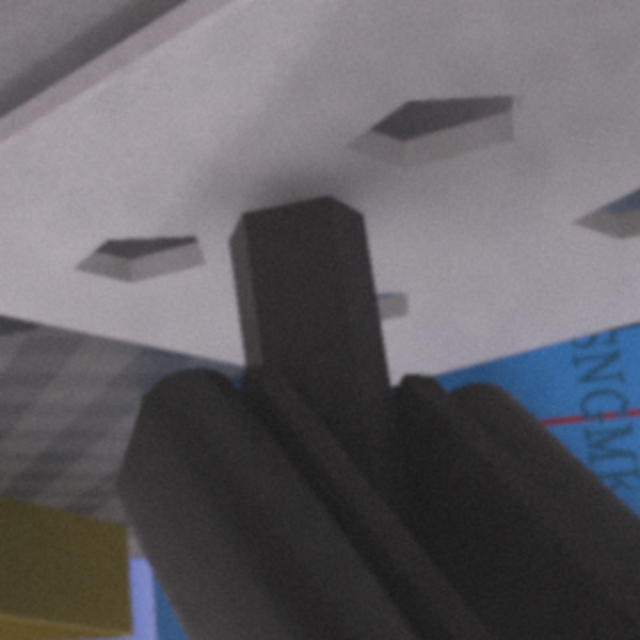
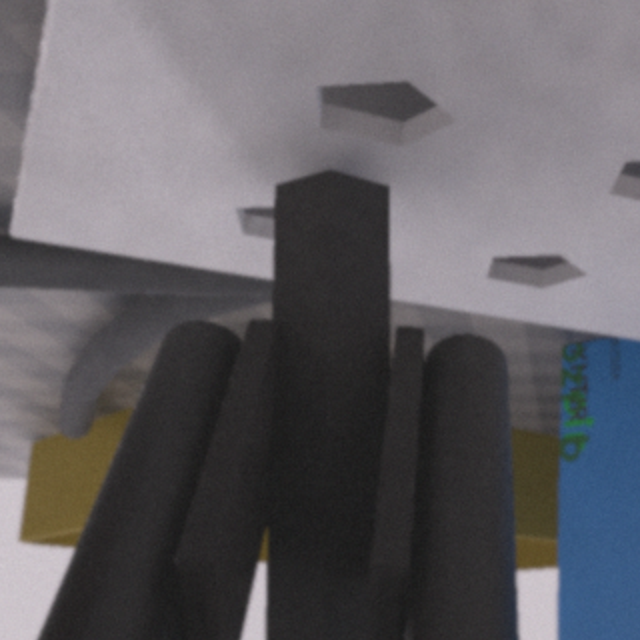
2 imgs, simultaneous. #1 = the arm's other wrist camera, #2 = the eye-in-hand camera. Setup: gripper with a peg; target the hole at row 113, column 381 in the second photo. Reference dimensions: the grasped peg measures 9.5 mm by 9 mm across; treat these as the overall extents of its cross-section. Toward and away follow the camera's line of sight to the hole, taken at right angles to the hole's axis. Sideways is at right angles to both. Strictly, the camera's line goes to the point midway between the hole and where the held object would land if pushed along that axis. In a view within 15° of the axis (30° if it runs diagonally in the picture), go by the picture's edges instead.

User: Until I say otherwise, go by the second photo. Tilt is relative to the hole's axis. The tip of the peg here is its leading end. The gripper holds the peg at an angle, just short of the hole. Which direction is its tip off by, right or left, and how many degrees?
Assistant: Left, 3 degrees

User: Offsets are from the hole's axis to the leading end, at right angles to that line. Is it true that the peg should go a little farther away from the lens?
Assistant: No

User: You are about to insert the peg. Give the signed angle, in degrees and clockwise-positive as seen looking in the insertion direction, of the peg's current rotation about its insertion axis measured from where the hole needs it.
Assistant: -21°

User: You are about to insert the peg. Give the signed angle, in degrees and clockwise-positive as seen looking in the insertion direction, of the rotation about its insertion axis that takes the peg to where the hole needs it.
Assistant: +21°

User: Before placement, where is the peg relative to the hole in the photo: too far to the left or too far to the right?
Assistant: It's too far to the left.
